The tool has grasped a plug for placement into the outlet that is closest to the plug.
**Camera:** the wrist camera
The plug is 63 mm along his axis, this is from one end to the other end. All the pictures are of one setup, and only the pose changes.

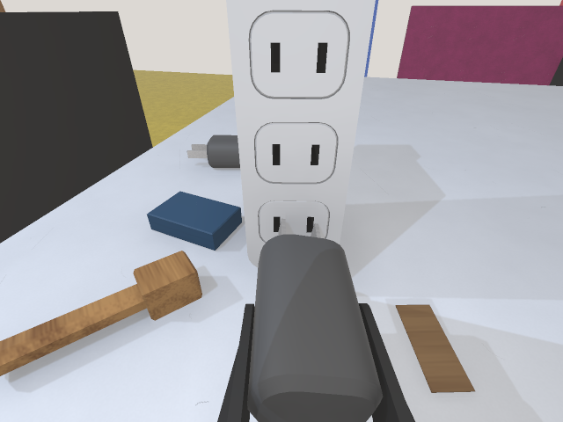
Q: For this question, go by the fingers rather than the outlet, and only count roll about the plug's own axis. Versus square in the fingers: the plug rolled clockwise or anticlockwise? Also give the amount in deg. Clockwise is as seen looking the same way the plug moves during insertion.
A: clockwise, 11°
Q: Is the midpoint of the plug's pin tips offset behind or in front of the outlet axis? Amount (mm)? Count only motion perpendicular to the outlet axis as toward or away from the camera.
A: behind, 0.7 mm
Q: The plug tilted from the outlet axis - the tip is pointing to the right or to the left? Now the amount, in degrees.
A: left, 1°
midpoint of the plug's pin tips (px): (298,227)
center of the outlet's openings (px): (293,224)
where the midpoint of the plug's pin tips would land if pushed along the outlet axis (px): (298,225)
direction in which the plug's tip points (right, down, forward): [-0.01, -0.57, 0.82]

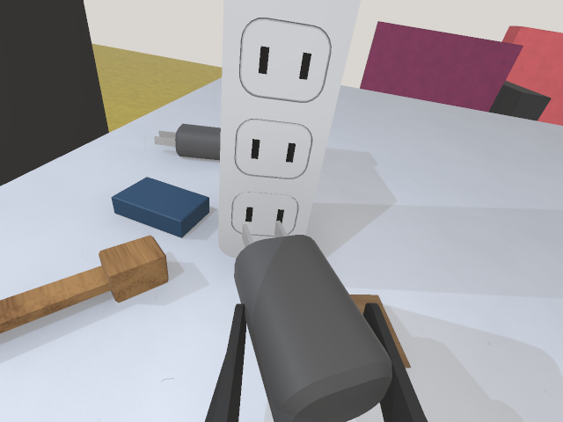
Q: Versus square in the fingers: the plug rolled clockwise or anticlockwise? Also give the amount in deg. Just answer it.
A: clockwise, 7°
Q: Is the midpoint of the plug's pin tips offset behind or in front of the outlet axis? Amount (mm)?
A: in front, 2.3 mm
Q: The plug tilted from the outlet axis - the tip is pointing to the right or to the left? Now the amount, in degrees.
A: left, 15°
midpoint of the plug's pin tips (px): (260,228)
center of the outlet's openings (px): (264,215)
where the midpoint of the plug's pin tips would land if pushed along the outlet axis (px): (260,211)
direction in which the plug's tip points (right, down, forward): [-0.33, -0.56, 0.76]

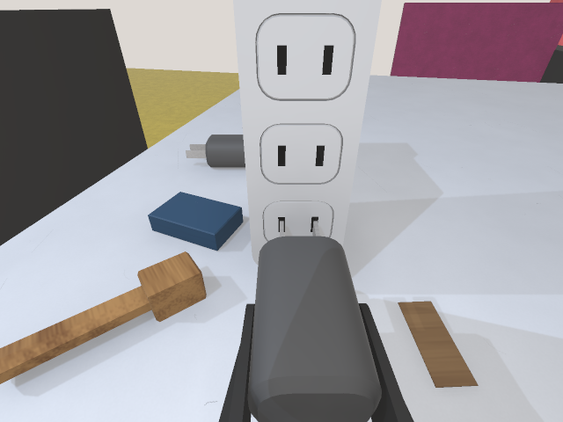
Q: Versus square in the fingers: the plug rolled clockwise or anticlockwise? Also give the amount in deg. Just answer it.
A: 0°
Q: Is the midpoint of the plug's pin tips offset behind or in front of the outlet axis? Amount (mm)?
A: 0.0 mm
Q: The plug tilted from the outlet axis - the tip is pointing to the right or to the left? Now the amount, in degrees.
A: 0°
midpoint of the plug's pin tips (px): (298,227)
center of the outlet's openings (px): (298,224)
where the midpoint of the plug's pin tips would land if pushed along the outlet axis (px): (298,224)
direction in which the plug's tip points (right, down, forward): [-0.01, -0.57, 0.82]

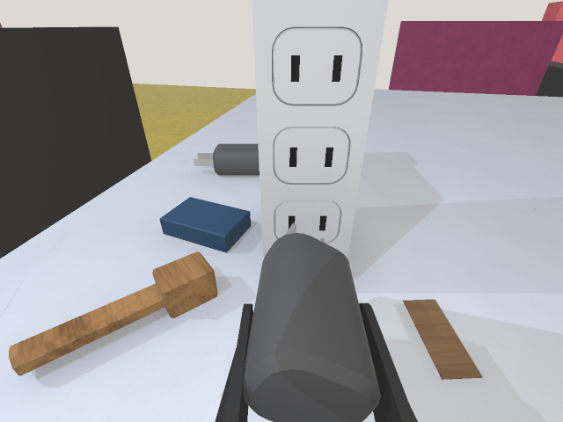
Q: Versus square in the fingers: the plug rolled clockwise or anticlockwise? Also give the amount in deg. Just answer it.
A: clockwise, 29°
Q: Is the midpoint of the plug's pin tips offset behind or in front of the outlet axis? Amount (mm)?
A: behind, 1.2 mm
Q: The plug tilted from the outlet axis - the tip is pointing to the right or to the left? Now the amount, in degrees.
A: right, 3°
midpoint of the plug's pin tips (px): (304,236)
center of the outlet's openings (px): (307,223)
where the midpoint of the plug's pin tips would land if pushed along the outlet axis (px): (303,226)
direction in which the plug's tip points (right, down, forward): [0.05, -0.47, 0.88]

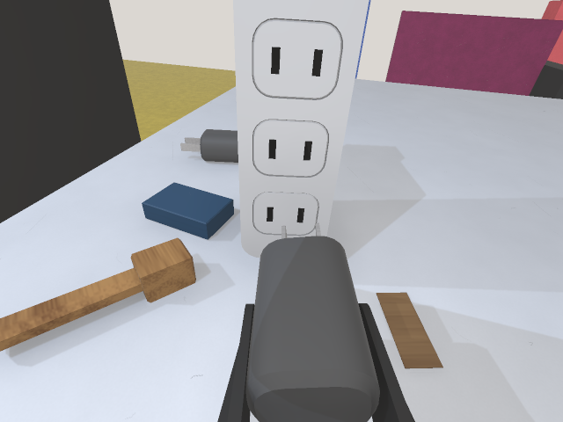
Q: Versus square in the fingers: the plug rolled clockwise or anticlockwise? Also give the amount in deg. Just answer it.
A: anticlockwise, 6°
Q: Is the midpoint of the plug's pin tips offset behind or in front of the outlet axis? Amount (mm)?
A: behind, 0.5 mm
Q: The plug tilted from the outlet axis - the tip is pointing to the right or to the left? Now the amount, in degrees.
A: right, 1°
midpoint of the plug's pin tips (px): (300,230)
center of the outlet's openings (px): (285,214)
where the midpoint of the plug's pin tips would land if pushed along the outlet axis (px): (299,215)
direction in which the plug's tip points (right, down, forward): [0.02, -0.53, 0.85]

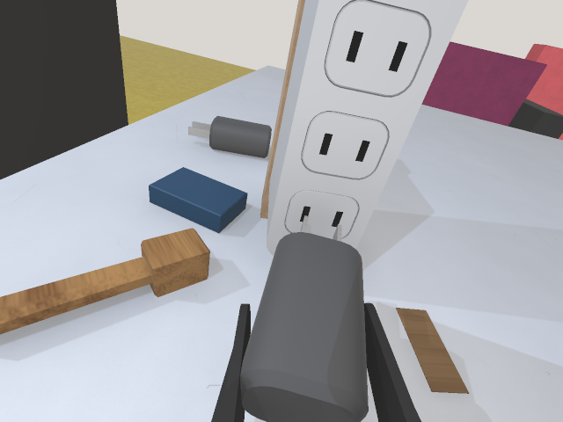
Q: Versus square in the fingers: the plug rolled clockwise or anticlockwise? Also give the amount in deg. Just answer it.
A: clockwise, 11°
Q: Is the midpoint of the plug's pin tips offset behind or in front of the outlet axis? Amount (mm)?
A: behind, 1.8 mm
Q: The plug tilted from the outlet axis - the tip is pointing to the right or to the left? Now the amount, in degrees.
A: right, 11°
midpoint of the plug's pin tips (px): (321,226)
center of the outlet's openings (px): (321,216)
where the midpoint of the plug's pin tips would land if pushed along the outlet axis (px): (320,220)
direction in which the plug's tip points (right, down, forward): [0.19, -0.58, 0.79]

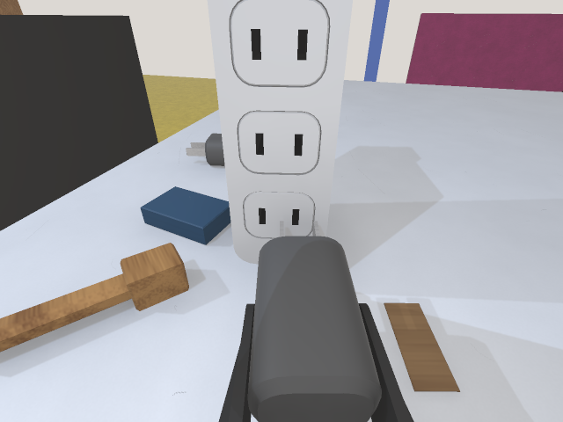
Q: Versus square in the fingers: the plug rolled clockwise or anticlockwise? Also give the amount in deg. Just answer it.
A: 0°
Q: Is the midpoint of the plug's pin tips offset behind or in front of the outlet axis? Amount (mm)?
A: behind, 3.5 mm
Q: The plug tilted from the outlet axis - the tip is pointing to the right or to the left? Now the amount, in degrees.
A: left, 3°
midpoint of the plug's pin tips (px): (298,227)
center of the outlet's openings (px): (278,216)
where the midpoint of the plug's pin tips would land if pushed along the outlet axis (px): (298,225)
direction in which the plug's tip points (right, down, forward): [-0.01, -0.57, 0.82]

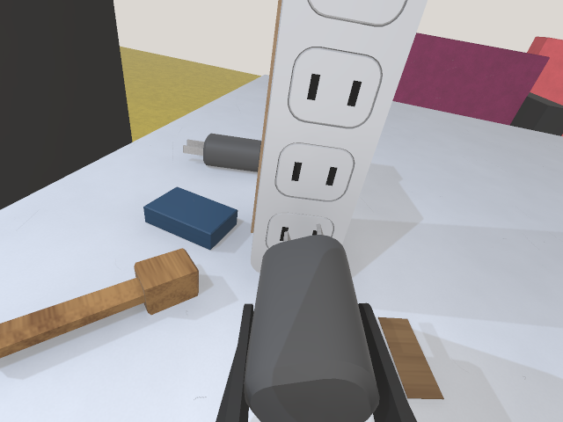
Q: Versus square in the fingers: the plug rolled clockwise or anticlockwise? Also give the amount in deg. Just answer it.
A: anticlockwise, 18°
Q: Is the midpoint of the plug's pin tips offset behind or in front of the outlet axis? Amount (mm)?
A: in front, 4.6 mm
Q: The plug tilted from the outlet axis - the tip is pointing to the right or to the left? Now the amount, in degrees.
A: right, 3°
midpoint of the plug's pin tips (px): (304,233)
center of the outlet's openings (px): (299,235)
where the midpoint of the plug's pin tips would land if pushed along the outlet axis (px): (303,226)
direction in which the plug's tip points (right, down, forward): [0.05, -0.49, 0.87]
